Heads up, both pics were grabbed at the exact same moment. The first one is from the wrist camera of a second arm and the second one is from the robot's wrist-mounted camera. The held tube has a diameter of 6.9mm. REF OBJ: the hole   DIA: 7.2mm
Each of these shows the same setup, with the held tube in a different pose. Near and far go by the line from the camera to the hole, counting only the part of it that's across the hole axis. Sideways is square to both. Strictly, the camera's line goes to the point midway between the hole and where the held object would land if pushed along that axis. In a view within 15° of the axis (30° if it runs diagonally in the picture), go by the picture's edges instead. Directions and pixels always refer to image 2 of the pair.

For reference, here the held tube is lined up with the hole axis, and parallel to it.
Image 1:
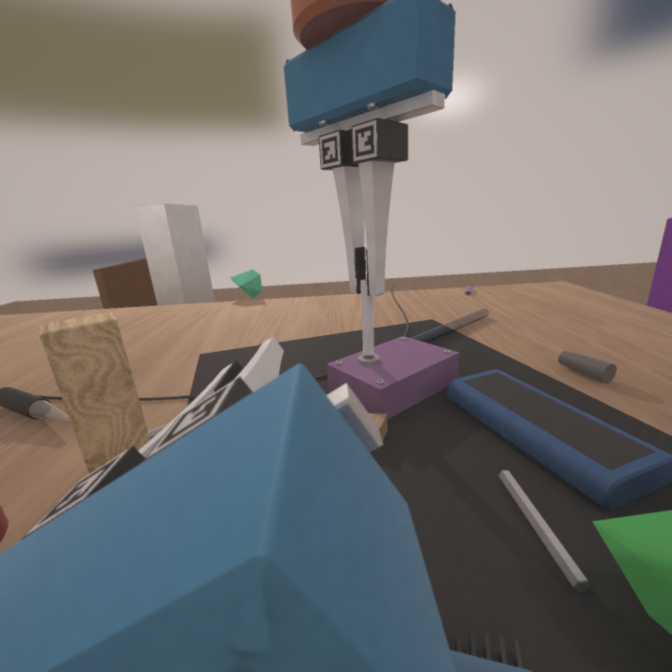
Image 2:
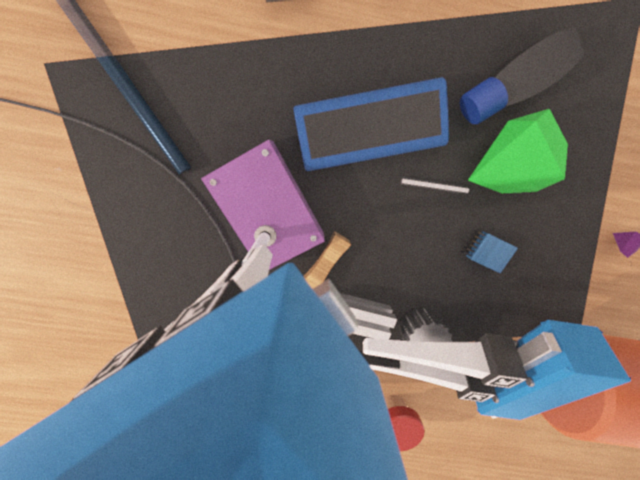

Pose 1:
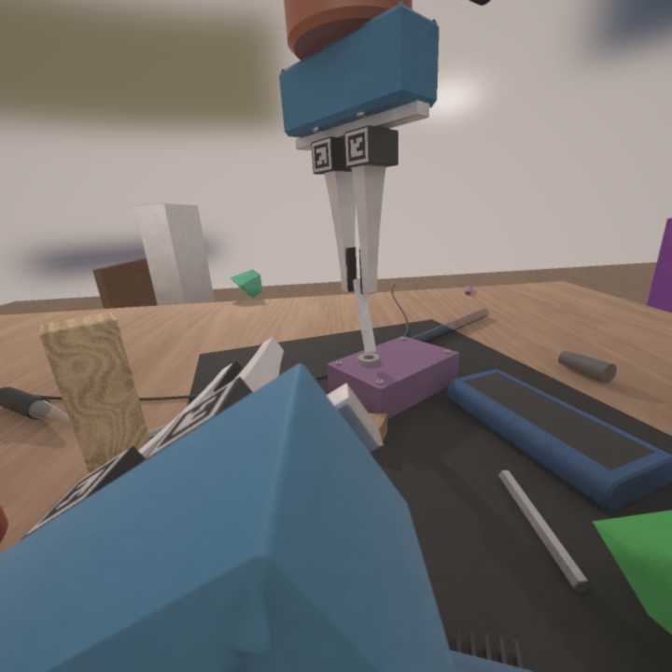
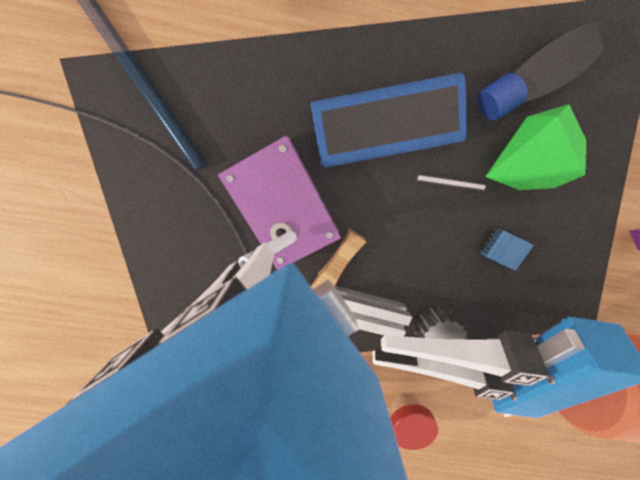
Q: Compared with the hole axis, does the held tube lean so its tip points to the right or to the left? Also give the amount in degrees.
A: 24 deg right
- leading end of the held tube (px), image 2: [291, 236]
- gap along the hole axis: 6 mm
